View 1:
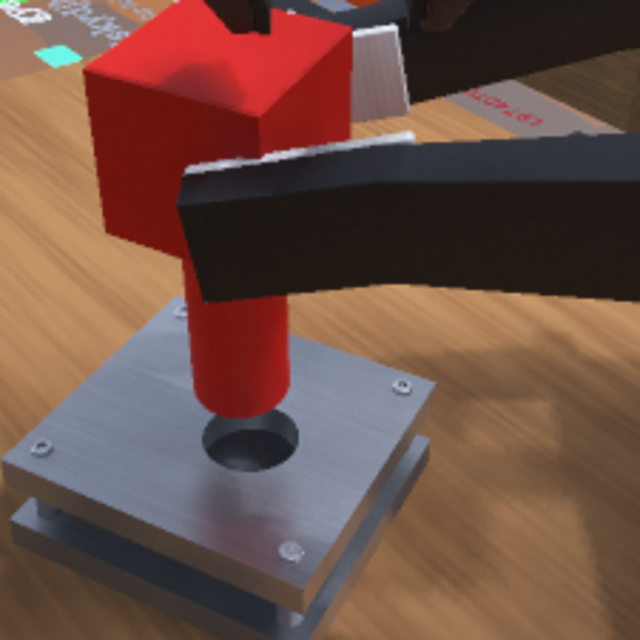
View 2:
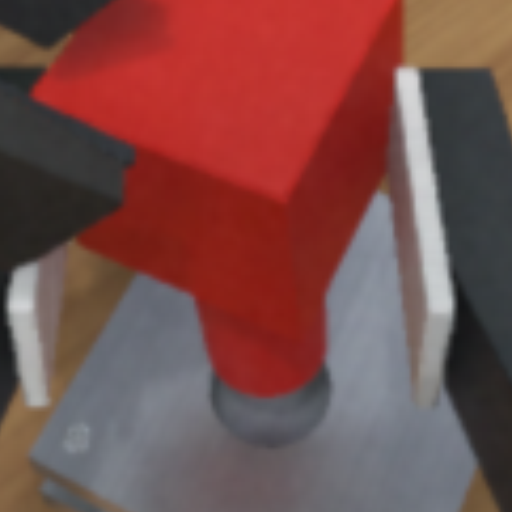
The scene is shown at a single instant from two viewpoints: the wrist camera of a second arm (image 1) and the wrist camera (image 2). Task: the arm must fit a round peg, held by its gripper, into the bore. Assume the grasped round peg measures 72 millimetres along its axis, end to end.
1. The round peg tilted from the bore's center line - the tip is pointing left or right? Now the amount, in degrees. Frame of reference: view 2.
right, 5°

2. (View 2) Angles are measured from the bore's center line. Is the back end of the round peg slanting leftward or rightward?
It slants leftward.

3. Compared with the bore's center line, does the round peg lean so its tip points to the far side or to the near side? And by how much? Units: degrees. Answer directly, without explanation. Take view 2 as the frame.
near side, 1°

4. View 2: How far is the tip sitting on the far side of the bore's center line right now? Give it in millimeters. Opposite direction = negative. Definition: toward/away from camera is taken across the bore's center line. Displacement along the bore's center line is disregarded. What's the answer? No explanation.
+2
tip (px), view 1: [241, 382]
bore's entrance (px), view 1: [250, 436]
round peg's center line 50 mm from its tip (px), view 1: [228, 165]
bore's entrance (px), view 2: [270, 385]
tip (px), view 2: [266, 336]
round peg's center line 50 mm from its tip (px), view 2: [237, 151]
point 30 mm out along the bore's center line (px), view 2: [274, 301]
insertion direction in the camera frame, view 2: [0.01, 0.65, 0.76]
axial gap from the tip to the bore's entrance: 14 mm
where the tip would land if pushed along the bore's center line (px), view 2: [265, 375]
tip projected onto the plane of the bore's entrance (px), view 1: [242, 439]
